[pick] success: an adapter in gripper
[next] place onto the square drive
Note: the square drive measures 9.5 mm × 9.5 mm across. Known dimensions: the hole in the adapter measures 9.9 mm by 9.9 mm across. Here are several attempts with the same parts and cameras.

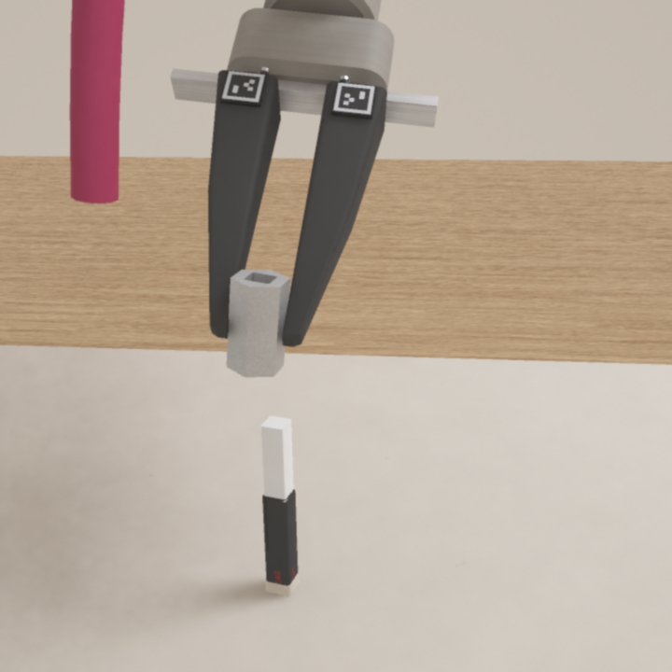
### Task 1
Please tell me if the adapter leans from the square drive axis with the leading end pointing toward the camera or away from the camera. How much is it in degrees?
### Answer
away, 1°

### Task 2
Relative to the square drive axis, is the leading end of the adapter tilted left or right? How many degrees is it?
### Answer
left, 6°
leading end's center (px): (255, 366)
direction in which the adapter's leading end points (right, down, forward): [-0.09, 0.92, 0.38]

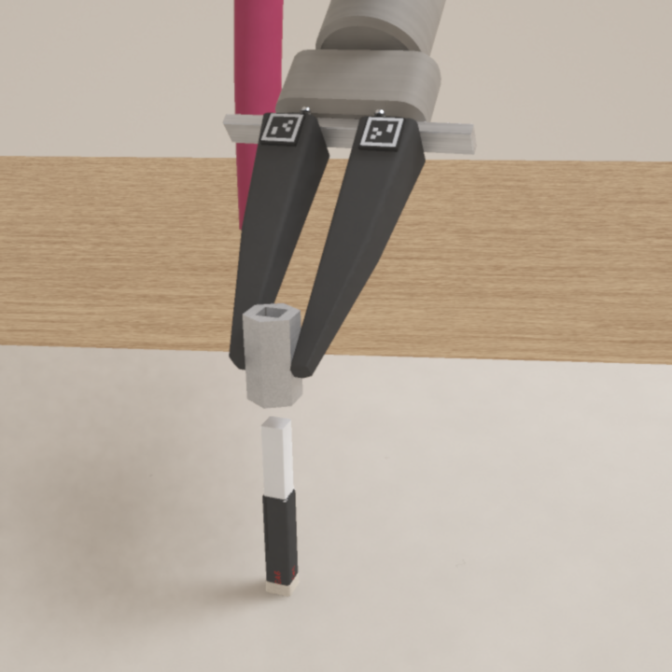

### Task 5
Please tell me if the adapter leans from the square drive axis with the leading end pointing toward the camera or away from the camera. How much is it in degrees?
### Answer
0°

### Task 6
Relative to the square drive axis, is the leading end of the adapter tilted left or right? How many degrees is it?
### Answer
0°
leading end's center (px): (275, 397)
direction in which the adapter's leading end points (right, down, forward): [0.01, 0.93, 0.37]

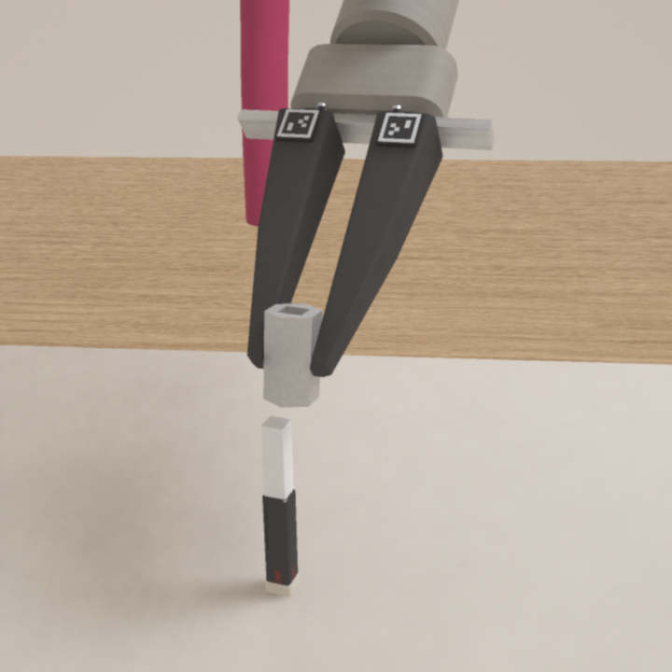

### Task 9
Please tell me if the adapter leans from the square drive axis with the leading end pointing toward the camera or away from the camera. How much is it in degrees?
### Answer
toward, 4°

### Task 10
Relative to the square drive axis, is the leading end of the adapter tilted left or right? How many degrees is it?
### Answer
left, 3°
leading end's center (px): (291, 398)
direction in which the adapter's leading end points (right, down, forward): [-0.04, 0.95, 0.30]

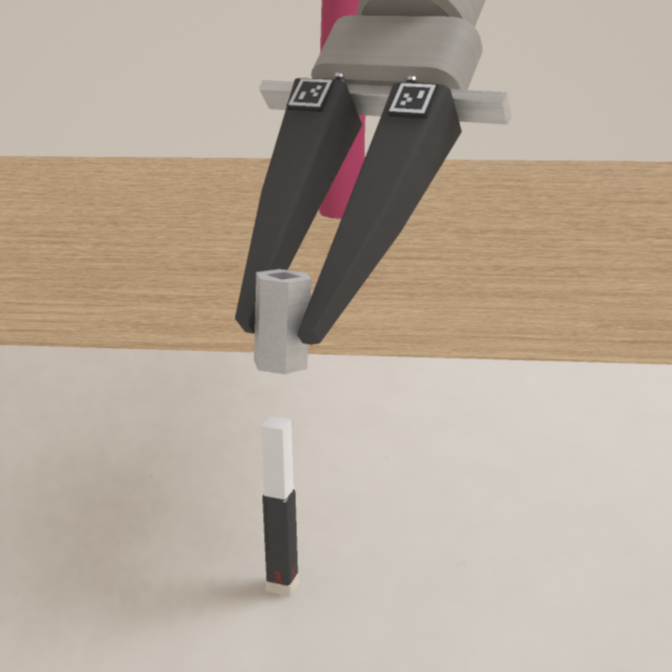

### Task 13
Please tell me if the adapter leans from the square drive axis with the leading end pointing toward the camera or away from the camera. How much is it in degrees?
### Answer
toward, 5°

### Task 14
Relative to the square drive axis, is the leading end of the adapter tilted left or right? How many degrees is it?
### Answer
left, 4°
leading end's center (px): (280, 365)
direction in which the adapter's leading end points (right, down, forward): [-0.06, 0.96, 0.29]

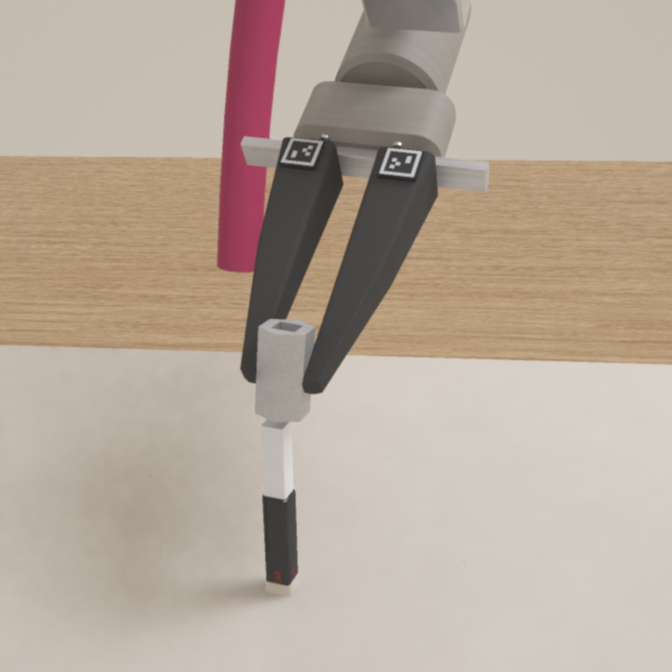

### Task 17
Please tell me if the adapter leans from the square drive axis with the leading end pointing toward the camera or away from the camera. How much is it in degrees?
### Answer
toward, 3°

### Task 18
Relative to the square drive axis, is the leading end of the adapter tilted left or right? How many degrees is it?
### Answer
left, 5°
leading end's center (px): (282, 412)
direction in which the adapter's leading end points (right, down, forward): [-0.07, 0.95, 0.31]

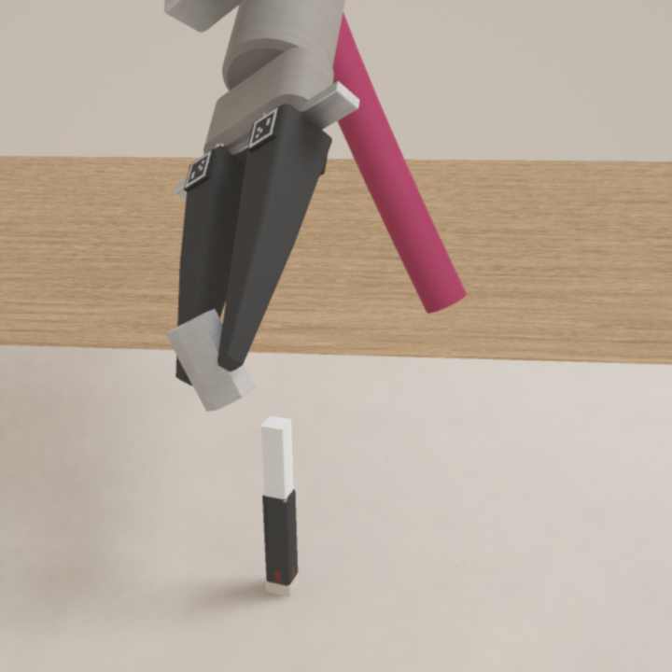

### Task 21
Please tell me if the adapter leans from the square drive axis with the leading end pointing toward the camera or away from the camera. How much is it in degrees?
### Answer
toward, 16°

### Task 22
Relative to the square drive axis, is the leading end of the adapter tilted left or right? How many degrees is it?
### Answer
right, 24°
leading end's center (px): (231, 399)
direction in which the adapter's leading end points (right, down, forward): [0.45, 0.89, 0.13]

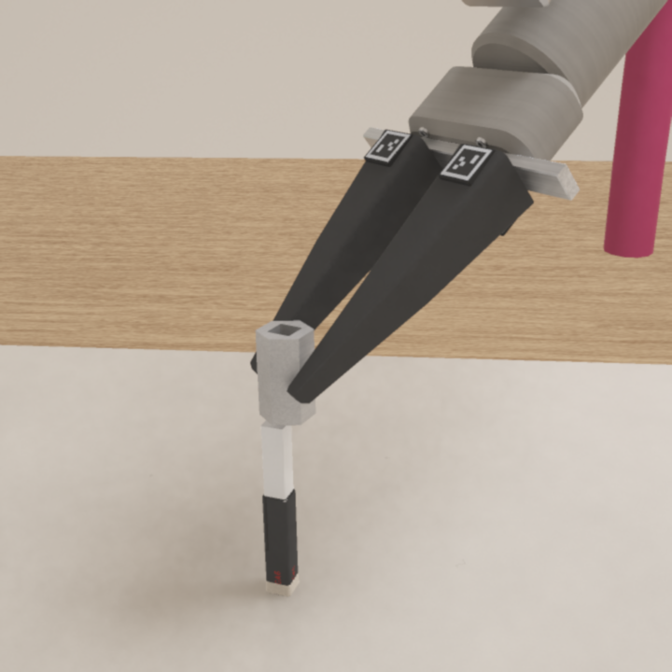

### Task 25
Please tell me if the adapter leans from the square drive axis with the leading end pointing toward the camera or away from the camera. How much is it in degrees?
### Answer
0°

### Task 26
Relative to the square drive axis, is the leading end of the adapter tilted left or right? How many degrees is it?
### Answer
0°
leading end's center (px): (287, 414)
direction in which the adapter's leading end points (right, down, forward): [0.01, 0.93, 0.37]
